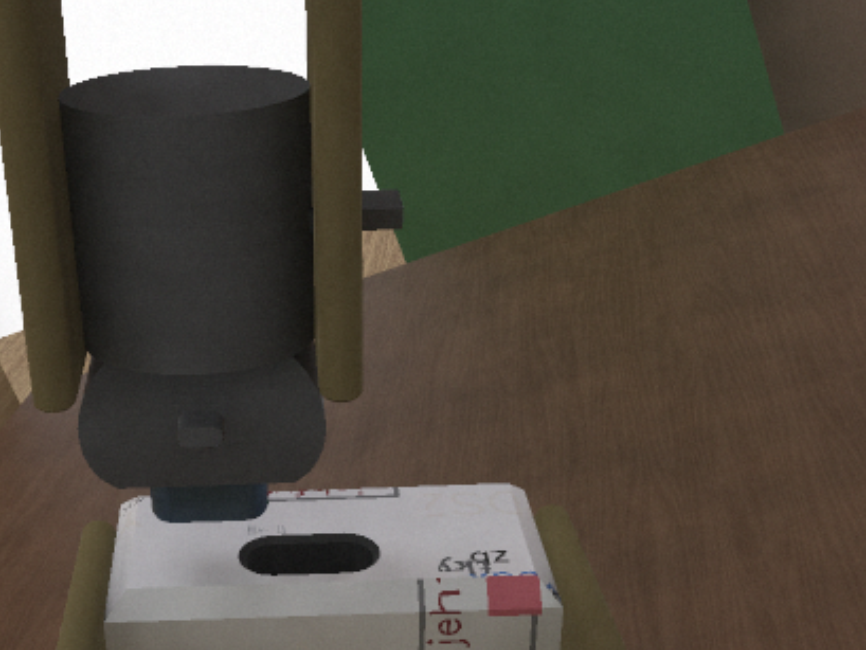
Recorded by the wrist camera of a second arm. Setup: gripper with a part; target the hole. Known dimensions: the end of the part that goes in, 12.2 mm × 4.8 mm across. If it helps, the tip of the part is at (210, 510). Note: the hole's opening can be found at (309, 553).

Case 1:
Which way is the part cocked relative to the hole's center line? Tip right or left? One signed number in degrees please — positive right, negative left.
-0.1
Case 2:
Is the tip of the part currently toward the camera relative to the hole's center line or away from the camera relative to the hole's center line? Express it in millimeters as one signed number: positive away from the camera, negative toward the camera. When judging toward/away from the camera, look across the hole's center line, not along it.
+0.5
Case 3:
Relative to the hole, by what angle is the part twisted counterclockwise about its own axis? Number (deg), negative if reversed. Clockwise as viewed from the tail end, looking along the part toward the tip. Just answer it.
0.0
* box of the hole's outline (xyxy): [245, 536, 373, 571]
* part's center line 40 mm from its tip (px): (187, 135)
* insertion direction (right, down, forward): [0.05, 0.87, 0.48]
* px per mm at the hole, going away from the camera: 5.2
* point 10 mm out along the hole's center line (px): (307, 472)
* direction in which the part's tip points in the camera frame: [0.04, 0.87, 0.49]
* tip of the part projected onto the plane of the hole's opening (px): (213, 555)
